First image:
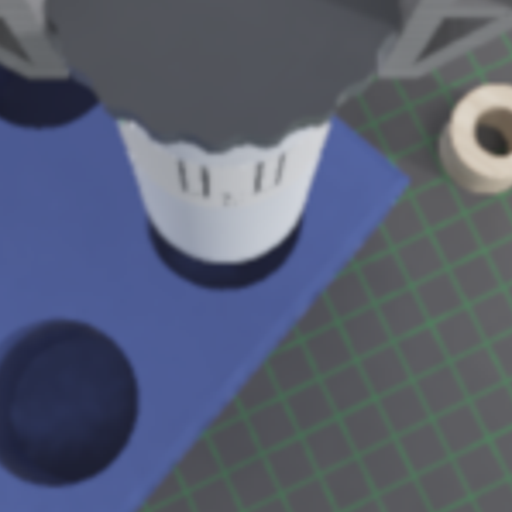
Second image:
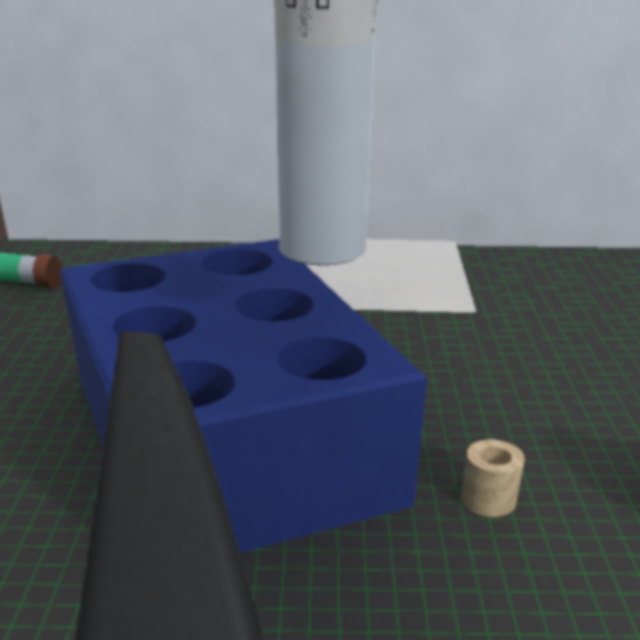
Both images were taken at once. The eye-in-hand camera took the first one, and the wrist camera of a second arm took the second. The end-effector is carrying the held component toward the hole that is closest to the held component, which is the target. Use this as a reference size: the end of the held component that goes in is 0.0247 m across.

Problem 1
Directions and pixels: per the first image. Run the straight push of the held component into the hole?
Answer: Yes. It's lined up and straight, so slide it straight in.
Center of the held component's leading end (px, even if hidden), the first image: (224, 180)
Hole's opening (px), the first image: (224, 210)
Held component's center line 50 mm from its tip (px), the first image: (224, 110)
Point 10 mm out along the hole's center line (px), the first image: (224, 201)
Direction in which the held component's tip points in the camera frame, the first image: [0.00, 0.24, 0.97]
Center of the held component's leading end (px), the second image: (322, 250)
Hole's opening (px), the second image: (322, 357)
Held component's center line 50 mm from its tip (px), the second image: (325, 56)
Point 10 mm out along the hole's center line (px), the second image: (322, 328)
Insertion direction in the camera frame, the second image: [-0.01, 0.82, 0.58]
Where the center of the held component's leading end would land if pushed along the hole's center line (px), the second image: (321, 358)
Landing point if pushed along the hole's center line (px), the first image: (224, 214)
